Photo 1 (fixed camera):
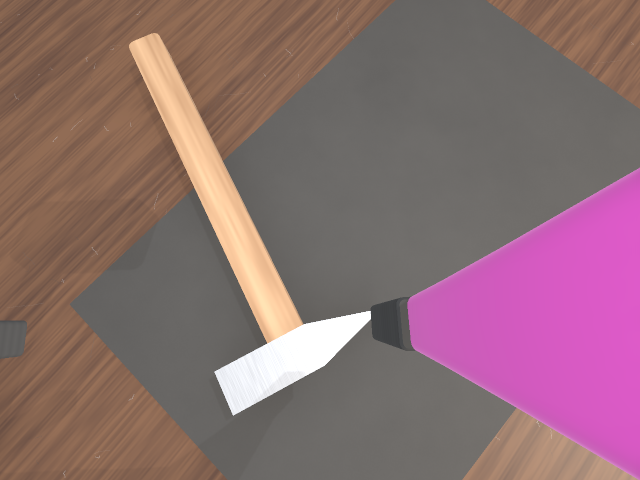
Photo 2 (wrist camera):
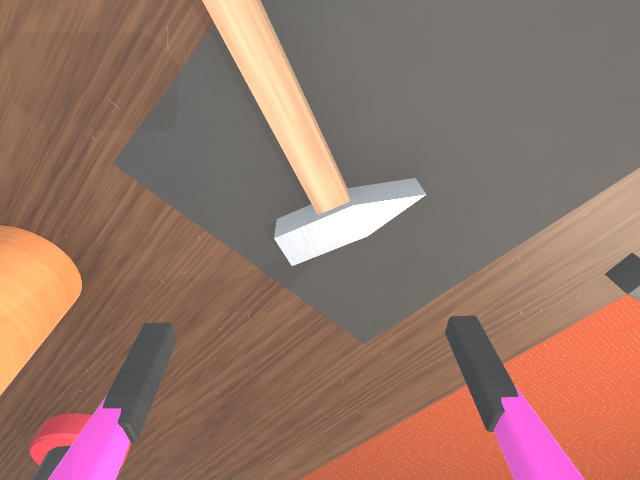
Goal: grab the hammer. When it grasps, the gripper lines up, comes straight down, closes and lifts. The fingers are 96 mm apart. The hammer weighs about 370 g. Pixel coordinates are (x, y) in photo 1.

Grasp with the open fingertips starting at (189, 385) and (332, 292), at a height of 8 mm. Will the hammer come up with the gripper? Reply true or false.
true
